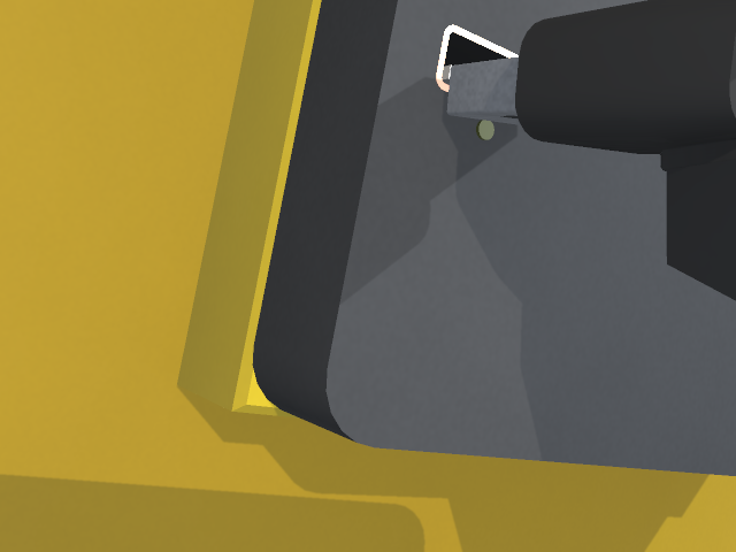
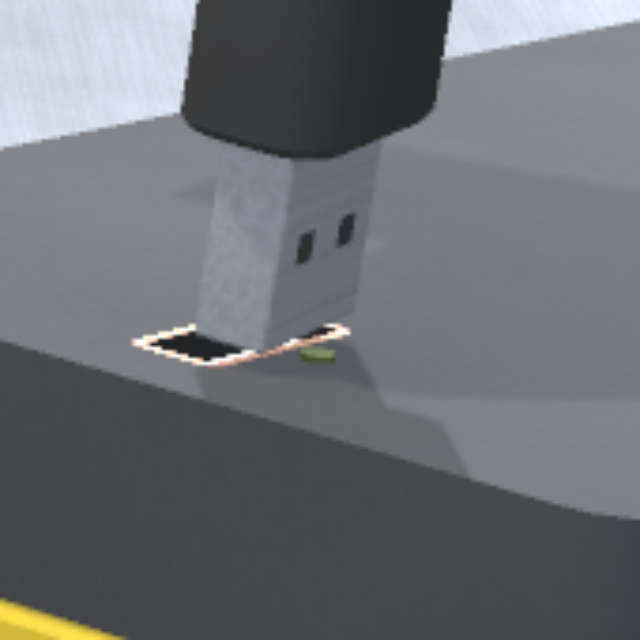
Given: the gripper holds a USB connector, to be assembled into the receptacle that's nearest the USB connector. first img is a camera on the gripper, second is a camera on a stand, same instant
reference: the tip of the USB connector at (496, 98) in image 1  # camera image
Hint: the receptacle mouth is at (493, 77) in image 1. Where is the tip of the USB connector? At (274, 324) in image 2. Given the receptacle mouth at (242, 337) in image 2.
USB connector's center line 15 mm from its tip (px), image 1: (621, 88)
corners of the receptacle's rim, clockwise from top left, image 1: (450, 30), (541, 73), (533, 120), (440, 81)
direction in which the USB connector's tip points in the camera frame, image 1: [-0.54, -0.13, 0.83]
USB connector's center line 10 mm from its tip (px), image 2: (301, 154)
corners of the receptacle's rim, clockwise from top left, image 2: (141, 344), (272, 311), (342, 331), (211, 364)
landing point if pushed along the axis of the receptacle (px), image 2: (272, 348)
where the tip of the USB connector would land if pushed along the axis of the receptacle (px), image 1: (486, 99)
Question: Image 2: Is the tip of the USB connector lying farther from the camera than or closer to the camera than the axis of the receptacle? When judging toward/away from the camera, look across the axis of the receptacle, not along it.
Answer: closer
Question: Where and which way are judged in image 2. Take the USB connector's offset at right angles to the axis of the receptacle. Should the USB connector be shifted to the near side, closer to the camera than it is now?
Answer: No
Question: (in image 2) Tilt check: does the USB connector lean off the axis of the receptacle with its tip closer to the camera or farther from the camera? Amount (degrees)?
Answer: 3° farther
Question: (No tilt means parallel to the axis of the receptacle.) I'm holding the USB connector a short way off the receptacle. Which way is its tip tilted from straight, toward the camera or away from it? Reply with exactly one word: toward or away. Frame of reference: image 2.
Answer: away
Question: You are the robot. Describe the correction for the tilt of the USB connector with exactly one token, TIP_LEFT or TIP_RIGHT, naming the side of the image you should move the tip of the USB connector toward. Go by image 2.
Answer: TIP_RIGHT
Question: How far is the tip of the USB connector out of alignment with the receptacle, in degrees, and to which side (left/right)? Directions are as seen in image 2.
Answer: 3 degrees, left
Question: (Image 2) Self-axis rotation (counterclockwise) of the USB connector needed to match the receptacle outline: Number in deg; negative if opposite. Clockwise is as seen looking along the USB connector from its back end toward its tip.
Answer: -11
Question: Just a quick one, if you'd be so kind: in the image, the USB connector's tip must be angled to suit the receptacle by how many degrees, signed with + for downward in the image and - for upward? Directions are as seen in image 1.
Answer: +4°
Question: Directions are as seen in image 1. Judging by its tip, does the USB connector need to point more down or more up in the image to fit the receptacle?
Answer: down
